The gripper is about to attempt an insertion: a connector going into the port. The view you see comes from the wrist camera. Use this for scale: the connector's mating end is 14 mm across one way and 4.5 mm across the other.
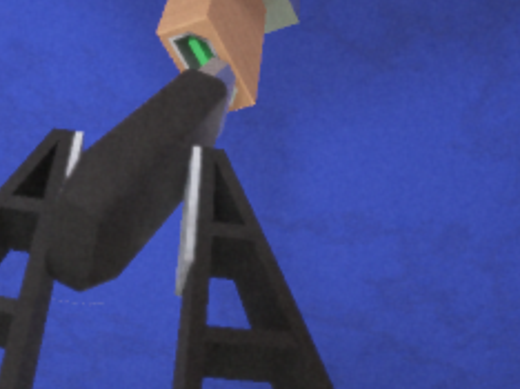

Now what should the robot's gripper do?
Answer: Swing the connector's tail end 16 degrees right and 14 degrees farther from the camera, pivoting on its tip. Turn it 35 degrees counterclockwise, as seen from its tail end. Shift the connector 2.6 mm left and 3.6 mm closer to the camera. Then slide it straight in.

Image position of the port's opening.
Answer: [206, 70]

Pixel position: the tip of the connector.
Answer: [216, 100]

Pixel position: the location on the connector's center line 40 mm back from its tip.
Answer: [85, 232]

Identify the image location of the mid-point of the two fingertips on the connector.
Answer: [136, 160]

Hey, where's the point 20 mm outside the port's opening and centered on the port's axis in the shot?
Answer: [185, 159]

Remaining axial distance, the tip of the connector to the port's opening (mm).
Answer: 2.3 mm

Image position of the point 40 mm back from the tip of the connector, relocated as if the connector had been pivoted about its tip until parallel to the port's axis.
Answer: [167, 317]

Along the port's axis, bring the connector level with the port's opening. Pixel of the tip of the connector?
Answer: [218, 91]
